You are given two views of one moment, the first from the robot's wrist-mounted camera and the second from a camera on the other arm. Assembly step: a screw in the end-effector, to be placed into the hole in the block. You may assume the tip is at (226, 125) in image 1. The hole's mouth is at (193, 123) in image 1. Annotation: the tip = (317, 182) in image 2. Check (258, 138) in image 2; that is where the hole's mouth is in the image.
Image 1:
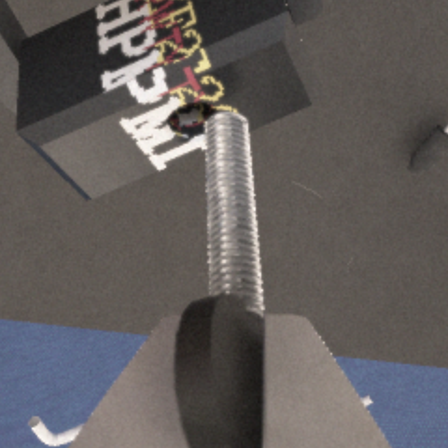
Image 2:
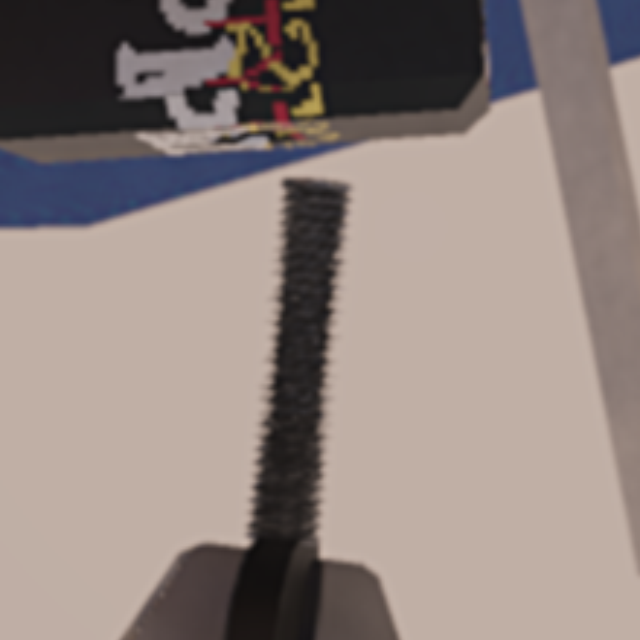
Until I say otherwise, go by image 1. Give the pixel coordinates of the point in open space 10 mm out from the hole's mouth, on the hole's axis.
(208, 189)
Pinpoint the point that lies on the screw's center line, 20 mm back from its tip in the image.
(235, 291)
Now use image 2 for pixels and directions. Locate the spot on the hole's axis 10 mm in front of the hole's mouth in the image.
(265, 290)
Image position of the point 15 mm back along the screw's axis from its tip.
(294, 415)
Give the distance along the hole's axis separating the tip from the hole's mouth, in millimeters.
3
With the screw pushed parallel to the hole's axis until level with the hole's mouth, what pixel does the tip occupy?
(315, 132)
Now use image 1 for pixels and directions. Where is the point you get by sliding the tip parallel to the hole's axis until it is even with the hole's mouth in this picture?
(221, 105)
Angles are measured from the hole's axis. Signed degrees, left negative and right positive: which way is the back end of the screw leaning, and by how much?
-9°
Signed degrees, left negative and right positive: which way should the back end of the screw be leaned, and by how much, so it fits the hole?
+9°
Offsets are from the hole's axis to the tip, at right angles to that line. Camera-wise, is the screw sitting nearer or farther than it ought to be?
nearer
